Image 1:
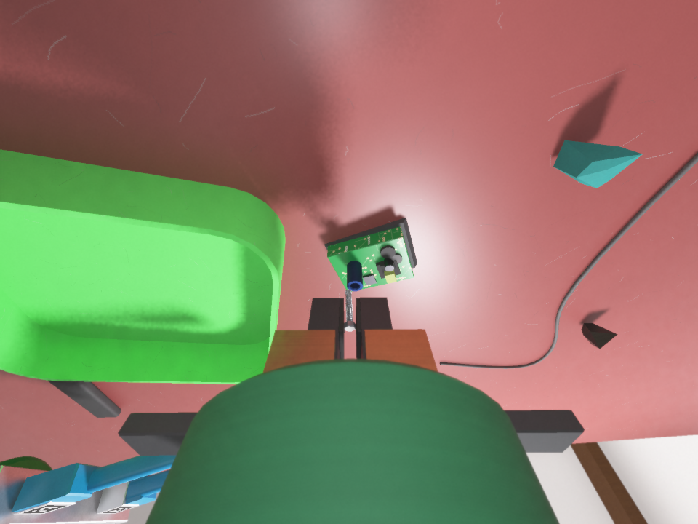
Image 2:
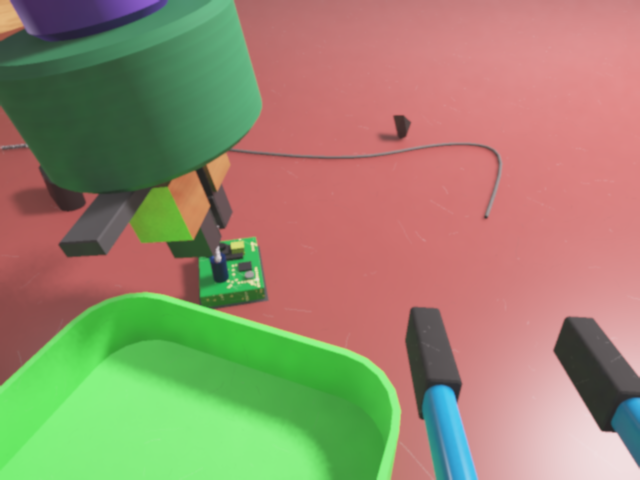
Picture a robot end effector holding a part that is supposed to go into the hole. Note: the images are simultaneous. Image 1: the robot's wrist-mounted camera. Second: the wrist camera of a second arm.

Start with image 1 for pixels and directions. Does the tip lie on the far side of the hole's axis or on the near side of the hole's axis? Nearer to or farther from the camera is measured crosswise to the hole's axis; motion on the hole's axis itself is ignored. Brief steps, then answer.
Image 1: tip at (348, 290), hole at (354, 286)
Image 2: tip at (217, 260), hole at (217, 258)
Let g be the gap along the axis, d the offset away from image 1's camera, and s the offset to the right in image 1
s ≈ -3.2 mm
In image 1 it looks 2.0 mm out along the axis: 0.78 g + 0.63 d + 0.01 s = 2.0
In image 2 it looks -0.1 mm across the axis (right is positive): 0.92 d + 0.4 s = -0.1
Solving: g = 1.6 mm, d = 1.3 mm
Final answer: Far side
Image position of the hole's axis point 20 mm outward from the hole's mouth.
(355, 322)
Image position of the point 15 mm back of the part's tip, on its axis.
(349, 317)
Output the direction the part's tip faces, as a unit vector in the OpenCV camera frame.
[-0.03, -0.73, 0.69]
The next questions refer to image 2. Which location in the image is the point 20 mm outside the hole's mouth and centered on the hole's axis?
(211, 226)
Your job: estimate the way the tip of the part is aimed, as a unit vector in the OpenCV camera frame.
[-0.03, 0.76, 0.65]
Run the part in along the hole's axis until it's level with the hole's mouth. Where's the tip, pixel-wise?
(218, 262)
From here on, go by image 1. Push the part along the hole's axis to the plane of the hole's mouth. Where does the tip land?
(348, 288)
